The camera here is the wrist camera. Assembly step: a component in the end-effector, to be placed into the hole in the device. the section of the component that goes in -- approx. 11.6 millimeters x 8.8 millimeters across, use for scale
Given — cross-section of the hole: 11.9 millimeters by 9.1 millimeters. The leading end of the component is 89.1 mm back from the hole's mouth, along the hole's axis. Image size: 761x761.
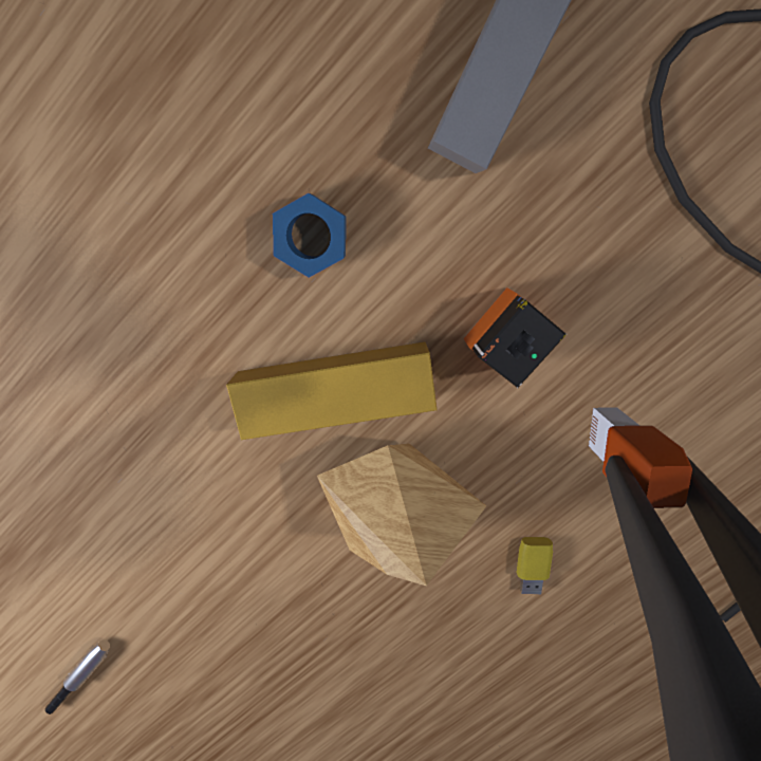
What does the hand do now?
Roll the component 39° clockwise, as seen from its rear end. Shift the component 0.6 mm right and 1.4 mm up in the image. Then push it straight in.
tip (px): (602,426)
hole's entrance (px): (520,344)
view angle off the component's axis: 33°
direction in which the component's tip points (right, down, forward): [-0.01, -0.30, 0.95]
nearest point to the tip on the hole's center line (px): (605,422)
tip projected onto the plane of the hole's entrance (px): (518,347)
